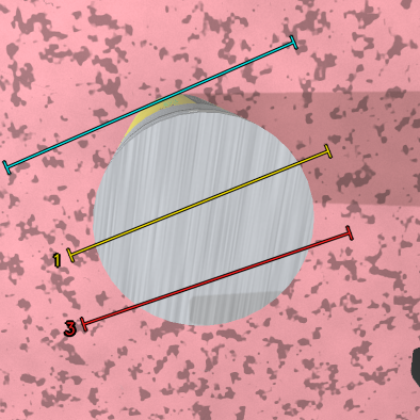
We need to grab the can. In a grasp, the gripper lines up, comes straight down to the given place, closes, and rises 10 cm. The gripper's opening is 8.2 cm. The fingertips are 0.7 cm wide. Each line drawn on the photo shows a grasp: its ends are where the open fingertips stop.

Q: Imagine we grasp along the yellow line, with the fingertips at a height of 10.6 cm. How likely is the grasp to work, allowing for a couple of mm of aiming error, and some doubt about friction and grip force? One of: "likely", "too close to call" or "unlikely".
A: likely
